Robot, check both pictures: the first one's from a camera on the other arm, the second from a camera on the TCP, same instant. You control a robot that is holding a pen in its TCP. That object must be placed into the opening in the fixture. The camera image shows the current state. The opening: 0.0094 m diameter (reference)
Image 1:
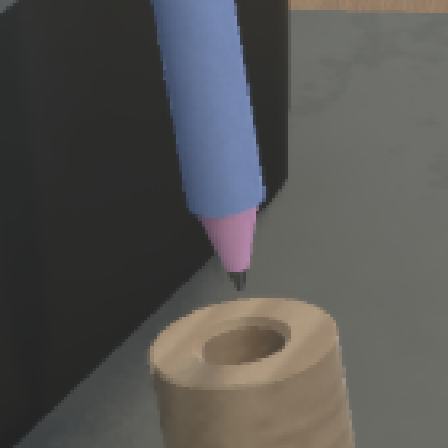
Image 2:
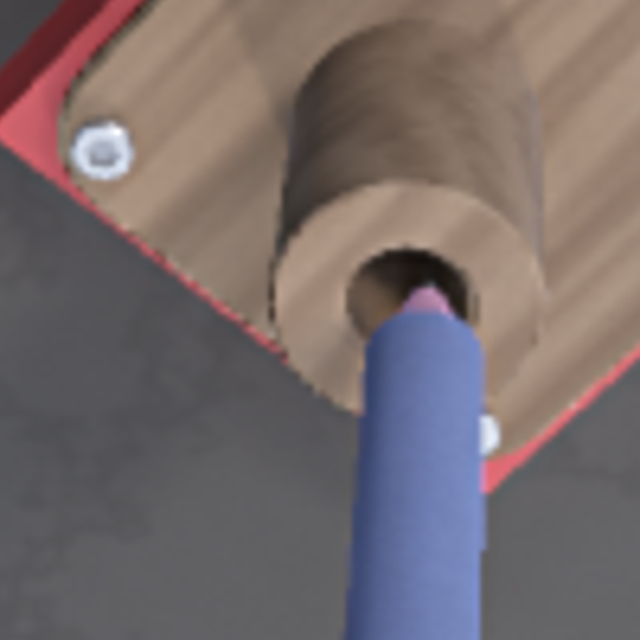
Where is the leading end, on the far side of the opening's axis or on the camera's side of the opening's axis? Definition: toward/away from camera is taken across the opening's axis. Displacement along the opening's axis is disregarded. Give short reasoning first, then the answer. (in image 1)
Image 1: leading end at [240, 289], opening at [241, 340]
Image 2: leading end at [427, 284], opening at [406, 307]
Let g be the gap along the axis, d the offset away from image 1's camera, and s the offset to the right in image 1
s ≈ 0.8 mm
In image 1 it looks 5.7 mm out along the axis: 0.89 g + 0.46 d = 5.7
In image 2 it looks -1.8 mm out along the axis: 0.5 g - 0.86 d + 0.11 s = -1.8
Solving: g = 4.1 mm, d = 4.6 mm
=> far side

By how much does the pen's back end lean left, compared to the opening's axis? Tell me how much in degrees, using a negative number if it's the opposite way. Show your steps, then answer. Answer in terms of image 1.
Leading end at [240, 289]
30 mm back along its center line: [199, 42]
If it were straight, that would be at [199, 42]
The difference has a component of 0.0 px right
At about 9.43 px/mm, that's 0.0 / 9.43 = 0.0 mm
Its back end leans asin(0.0 / 30) = 0° that way
=> 0
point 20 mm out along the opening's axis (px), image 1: [214, 178]
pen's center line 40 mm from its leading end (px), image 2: [413, 594]
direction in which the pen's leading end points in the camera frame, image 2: [0.10, -0.52, 0.85]
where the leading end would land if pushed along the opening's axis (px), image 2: [428, 258]
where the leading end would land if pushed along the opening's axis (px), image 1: [246, 320]

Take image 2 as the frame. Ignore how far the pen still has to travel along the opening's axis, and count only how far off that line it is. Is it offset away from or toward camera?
Toward

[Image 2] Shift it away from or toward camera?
Away
